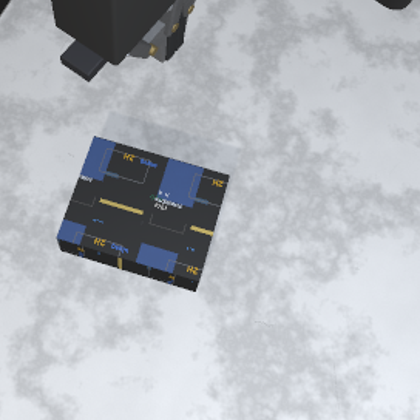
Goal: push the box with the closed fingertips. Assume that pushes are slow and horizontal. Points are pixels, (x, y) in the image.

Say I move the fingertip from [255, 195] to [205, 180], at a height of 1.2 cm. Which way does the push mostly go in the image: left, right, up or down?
left

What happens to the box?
It slides, and turns counterclockwise by about 15° (seen from above).
